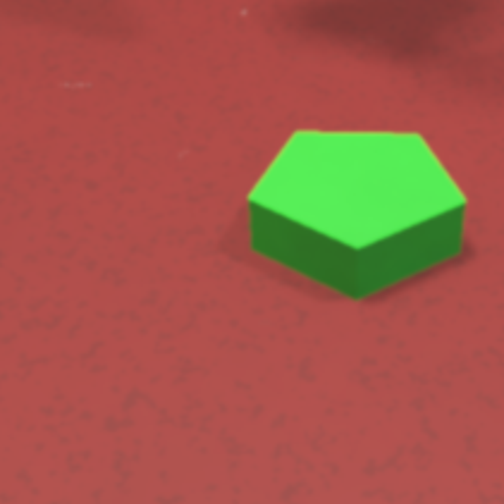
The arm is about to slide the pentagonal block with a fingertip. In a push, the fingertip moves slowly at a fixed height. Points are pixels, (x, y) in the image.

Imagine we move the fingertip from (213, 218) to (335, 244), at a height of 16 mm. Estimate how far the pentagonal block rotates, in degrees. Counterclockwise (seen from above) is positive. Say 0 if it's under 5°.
35
